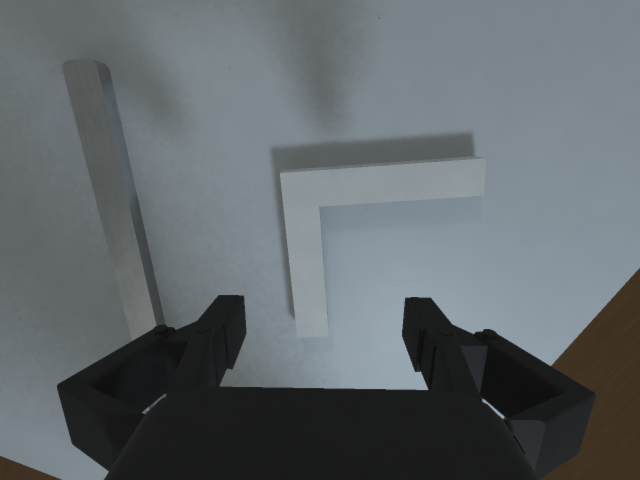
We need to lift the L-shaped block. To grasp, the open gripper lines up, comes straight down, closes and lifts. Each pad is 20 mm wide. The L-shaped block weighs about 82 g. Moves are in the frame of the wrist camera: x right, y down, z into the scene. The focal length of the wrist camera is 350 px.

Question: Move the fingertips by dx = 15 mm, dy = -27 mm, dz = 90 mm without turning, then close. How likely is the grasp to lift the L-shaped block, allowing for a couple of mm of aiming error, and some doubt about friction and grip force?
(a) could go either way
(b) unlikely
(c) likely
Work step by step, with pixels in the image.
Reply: Open fingertips: (293, 249) and (393, 251)
Their height above the table: 7 mm
Way in: a finger hits the L-shaped block at (291, 267).
Answer: b

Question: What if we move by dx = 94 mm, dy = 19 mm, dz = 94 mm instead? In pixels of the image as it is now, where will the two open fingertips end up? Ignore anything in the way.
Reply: (403, 313) and (502, 314)

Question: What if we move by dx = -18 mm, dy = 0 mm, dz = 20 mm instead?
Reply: (219, 306) and (358, 308)
